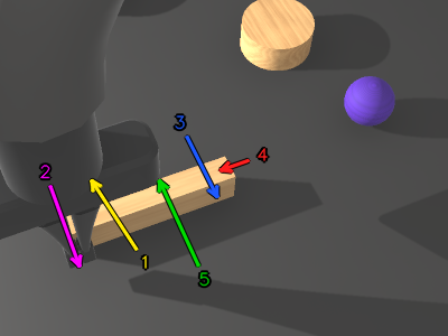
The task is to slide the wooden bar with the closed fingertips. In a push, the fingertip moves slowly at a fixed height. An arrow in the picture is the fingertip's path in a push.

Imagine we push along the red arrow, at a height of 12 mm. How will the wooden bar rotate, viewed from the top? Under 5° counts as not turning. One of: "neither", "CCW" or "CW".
neither
